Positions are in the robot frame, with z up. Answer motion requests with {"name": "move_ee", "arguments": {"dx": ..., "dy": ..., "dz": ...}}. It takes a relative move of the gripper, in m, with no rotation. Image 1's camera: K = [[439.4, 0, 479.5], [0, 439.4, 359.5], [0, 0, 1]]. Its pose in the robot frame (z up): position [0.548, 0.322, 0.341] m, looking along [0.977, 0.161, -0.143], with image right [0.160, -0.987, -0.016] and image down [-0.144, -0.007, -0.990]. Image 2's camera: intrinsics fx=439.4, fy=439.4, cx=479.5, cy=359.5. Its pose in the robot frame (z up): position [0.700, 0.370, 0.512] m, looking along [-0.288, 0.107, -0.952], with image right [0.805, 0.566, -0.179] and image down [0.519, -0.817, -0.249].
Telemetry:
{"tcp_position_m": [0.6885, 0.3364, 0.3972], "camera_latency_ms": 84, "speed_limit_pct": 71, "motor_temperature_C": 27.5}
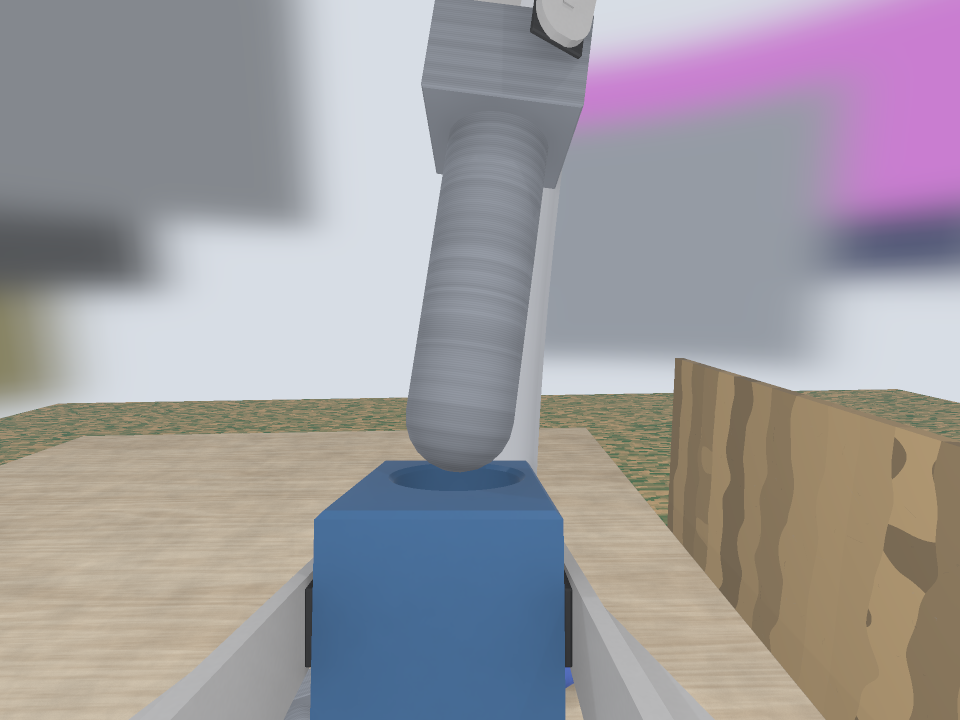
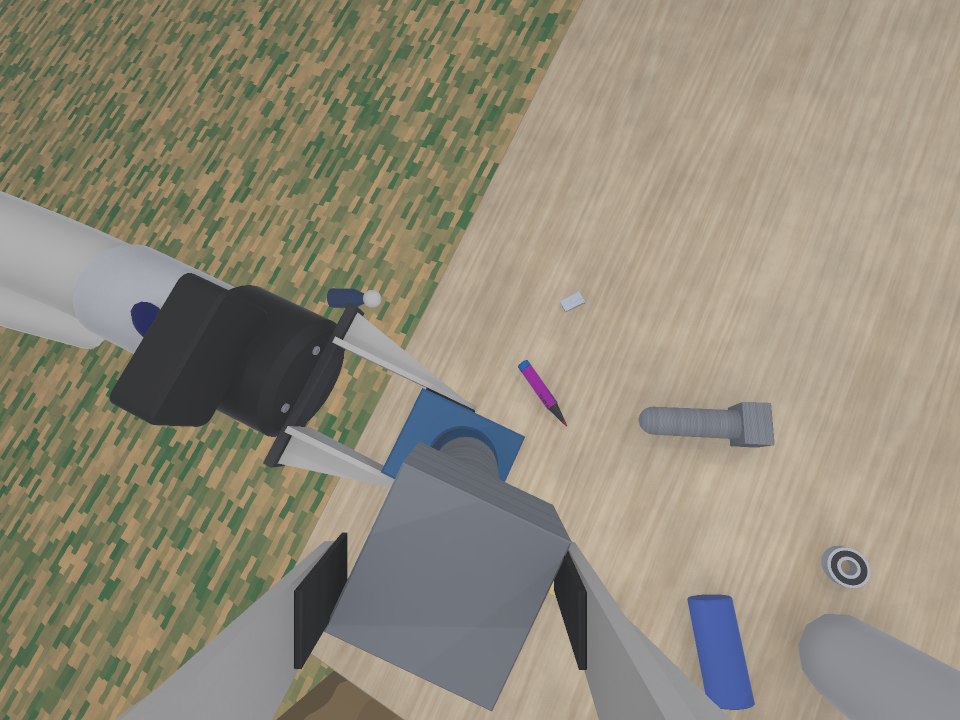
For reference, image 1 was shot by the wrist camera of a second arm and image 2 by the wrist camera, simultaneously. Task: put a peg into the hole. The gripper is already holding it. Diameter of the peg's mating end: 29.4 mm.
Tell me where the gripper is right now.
[0.6885, 0.3364, 0.3972]
